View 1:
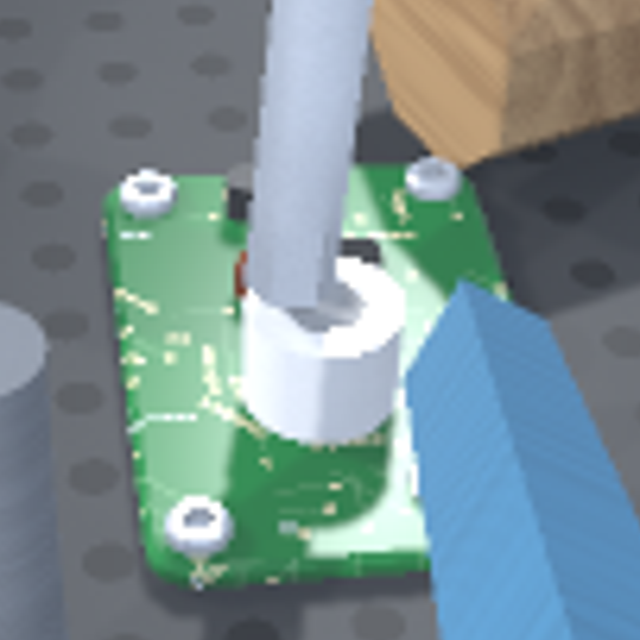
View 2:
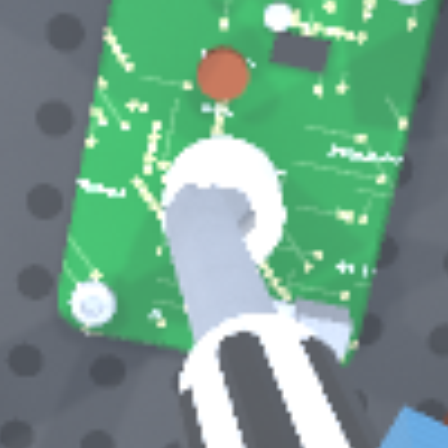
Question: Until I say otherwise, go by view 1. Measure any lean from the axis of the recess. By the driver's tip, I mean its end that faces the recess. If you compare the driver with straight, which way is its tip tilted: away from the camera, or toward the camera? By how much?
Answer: Toward the camera, 5 degrees
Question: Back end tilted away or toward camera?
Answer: away
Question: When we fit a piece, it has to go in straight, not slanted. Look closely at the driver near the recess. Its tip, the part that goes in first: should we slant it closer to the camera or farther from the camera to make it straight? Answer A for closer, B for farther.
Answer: B
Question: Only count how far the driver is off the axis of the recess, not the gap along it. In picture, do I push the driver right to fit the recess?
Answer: Yes
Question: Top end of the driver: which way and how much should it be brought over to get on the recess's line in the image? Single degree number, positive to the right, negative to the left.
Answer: -3°
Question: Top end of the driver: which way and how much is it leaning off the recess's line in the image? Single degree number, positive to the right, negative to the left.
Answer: 3°
